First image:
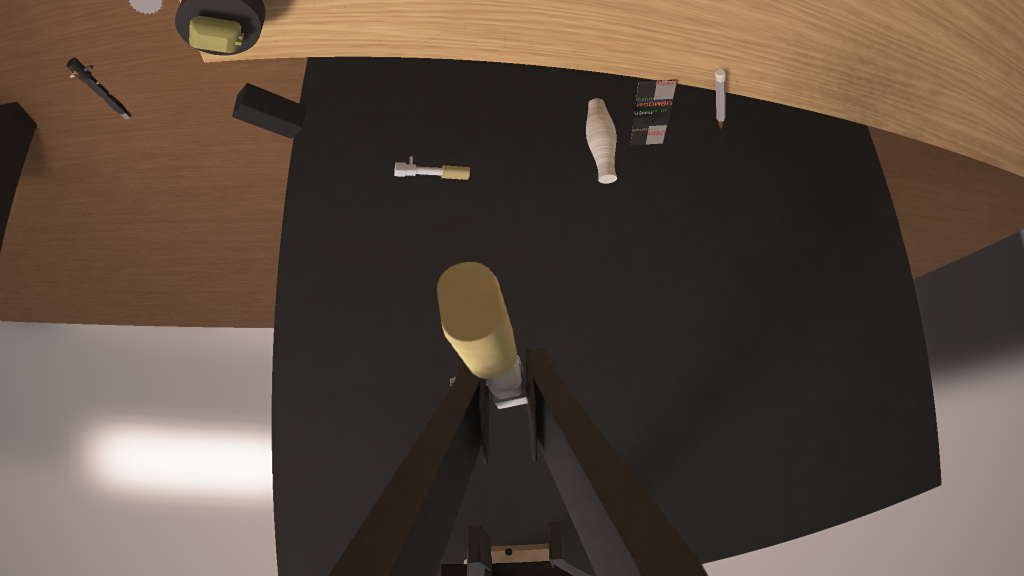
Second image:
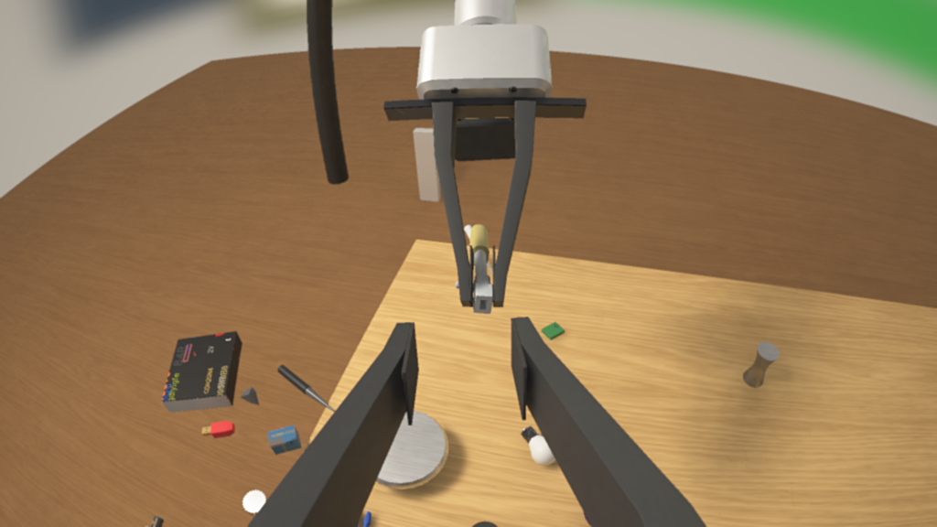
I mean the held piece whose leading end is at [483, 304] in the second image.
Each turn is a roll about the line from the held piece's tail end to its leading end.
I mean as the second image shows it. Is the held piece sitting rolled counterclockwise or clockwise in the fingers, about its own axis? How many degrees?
8.1° clockwise

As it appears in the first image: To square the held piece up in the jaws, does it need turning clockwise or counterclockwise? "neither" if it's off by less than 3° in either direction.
clockwise

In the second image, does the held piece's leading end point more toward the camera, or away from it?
toward

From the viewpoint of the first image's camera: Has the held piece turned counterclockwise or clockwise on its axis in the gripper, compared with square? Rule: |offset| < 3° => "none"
counterclockwise

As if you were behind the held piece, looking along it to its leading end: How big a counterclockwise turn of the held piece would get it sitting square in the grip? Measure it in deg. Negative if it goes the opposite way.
-8.1
